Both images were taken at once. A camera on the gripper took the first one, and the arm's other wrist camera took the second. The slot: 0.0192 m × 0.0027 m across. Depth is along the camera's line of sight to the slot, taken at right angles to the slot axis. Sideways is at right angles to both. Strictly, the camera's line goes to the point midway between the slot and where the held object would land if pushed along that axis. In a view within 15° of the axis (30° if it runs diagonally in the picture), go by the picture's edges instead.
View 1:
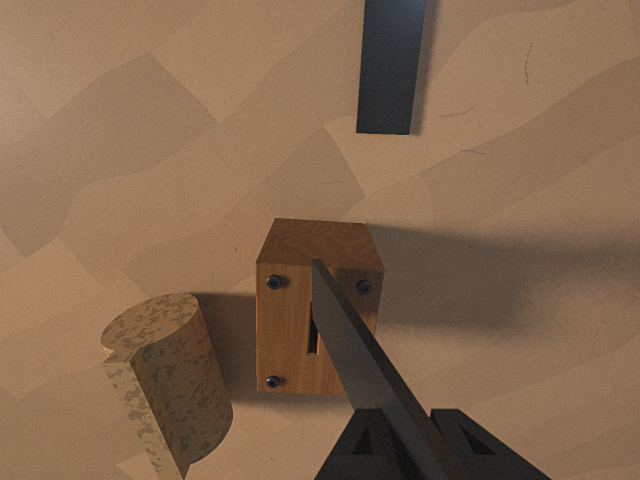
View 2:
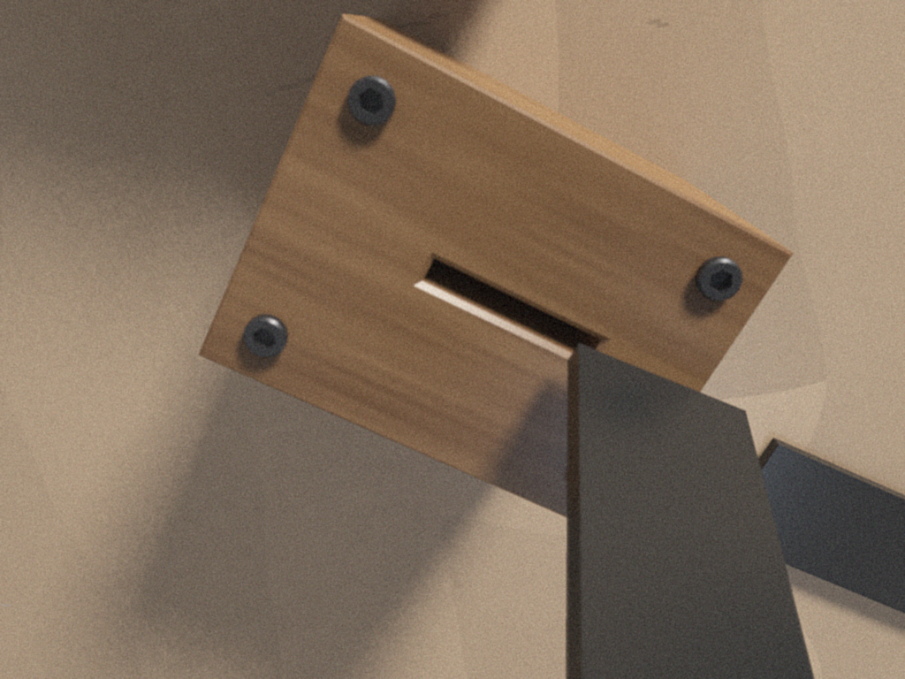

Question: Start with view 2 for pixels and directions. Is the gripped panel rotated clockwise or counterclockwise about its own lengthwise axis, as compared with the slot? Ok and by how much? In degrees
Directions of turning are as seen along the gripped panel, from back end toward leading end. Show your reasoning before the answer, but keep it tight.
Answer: Across its leading end, its midline runs from [573, 350] to [738, 416]
Matched to the slot, that would run from [576, 345] to [735, 420]
So it's rolled about 4° counterclockwise
Answer: counterclockwise, 4°

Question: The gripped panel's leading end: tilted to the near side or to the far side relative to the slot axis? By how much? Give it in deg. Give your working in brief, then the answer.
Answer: If it were straight, the gripped panel would be seen about 28° from end-on
It's seen about 40° from end-on
Its back end leans 40 - 28 = 12° to the far side, so its leading end points to the near side
Answer: near side, 12°

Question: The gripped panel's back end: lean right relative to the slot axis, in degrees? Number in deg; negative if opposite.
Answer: -12

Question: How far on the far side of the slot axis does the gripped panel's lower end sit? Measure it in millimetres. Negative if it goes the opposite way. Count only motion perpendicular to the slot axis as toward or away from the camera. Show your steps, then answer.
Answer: View 2: leading end at [657, 384], slot at [513, 312]
View 1: leading end at [315, 288], slot at [314, 329]
Let g be the gap along the axis, d the offset away from view 2's camera, and s the offset to the right in view 2
s ≈ 10.7 mm
In view 2 it looks 9.9 mm out along the axis: 0.34 g + 0.92 d - 0.18 s = 9.9
In view 1 it looks -11.0 mm out along the axis: 0.63 g - 0.58 d - 0.52 s = -11.0
Solving: g = 2.4 mm, d = 12.0 mm
Answer: 12.0
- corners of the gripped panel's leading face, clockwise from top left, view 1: [311, 258], [319, 257], [319, 315], [312, 317]
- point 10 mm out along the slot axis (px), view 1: [313, 353]
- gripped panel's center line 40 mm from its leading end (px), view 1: [383, 413]
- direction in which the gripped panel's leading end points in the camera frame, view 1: [-0.30, -0.34, 0.89]
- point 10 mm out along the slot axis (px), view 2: [520, 349]
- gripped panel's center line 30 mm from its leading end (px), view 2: [692, 654]
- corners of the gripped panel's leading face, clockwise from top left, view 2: [578, 341], [745, 409], [732, 424], [567, 358]
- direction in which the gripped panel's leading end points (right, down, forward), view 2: [0.11, -0.59, 0.80]
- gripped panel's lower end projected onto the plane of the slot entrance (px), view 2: [652, 374]
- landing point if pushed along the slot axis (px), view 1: [315, 284]

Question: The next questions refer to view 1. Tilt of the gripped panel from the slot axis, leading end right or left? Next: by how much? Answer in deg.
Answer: left, 17°
